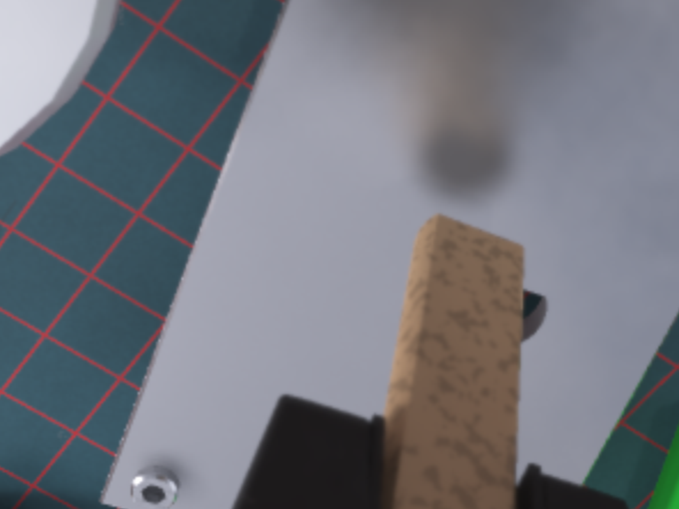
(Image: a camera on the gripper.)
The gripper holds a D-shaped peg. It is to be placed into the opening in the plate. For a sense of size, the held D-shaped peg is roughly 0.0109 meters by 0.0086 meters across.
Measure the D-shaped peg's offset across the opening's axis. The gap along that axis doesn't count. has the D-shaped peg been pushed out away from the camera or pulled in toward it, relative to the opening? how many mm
pulled in toward the camera, 13.3 mm
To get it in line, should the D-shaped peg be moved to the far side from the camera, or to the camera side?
To the far side from the camera, 13.3 mm.
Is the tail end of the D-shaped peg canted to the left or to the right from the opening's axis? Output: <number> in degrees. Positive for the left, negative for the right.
5
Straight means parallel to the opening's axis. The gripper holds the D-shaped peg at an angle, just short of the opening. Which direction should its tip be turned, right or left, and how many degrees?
Left, 5 degrees
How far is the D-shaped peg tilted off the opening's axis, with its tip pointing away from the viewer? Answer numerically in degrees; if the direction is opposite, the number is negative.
-1
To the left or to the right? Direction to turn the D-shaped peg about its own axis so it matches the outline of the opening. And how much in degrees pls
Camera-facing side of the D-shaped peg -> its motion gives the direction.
0°
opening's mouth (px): [496, 307]
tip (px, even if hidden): [469, 249]
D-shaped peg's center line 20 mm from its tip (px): [454, 385]
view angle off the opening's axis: 35°
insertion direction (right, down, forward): [0.00, -0.39, 0.92]
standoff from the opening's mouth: 9.0 mm
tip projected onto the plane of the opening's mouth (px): [467, 202]
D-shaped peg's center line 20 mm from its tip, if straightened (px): [473, 380]
